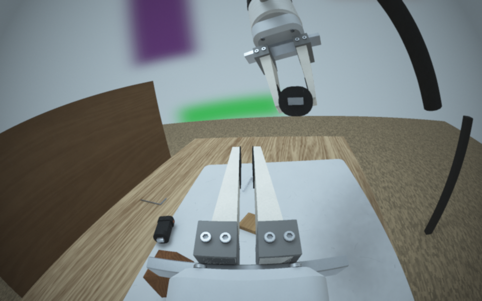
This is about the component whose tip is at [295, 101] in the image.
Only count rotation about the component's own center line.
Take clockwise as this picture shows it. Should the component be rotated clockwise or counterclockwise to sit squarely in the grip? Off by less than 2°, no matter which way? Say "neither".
counterclockwise
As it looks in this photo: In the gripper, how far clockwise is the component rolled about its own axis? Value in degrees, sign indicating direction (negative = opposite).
11
